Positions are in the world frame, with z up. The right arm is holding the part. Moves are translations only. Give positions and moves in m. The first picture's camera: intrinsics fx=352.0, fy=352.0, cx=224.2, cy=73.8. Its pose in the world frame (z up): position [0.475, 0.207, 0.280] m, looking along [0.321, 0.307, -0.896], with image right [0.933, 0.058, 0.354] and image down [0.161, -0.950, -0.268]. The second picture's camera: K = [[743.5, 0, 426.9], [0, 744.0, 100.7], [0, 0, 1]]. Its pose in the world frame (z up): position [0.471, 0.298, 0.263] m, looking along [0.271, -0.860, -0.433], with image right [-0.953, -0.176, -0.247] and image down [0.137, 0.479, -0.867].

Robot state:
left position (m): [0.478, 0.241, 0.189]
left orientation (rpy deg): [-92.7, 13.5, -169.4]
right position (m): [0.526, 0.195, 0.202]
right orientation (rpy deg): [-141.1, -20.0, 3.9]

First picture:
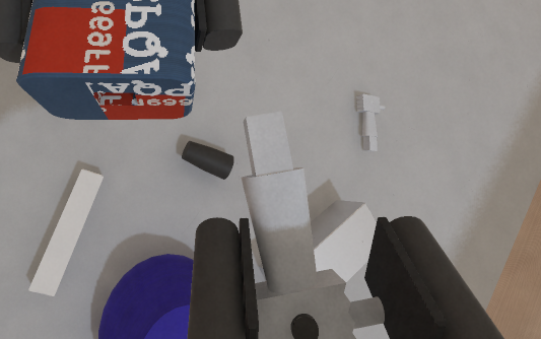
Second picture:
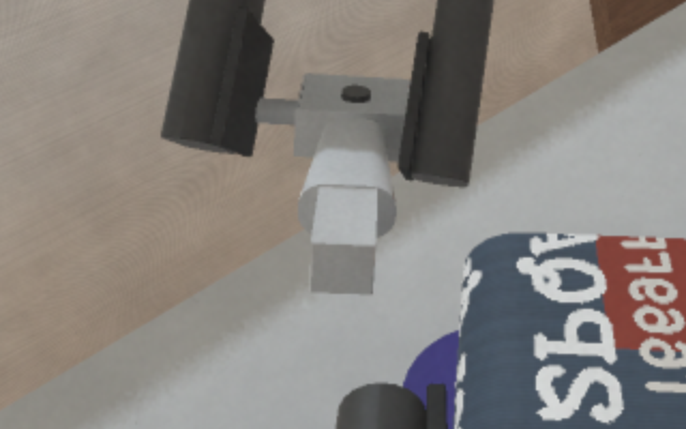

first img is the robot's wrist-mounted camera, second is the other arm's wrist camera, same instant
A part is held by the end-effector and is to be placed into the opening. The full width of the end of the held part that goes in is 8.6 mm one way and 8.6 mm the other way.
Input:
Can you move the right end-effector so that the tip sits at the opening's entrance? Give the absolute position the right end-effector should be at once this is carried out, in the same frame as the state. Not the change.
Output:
[0.492, 0.196, 0.193]
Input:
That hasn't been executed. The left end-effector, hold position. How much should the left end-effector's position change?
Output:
[0.000, 0.000, 0.000]
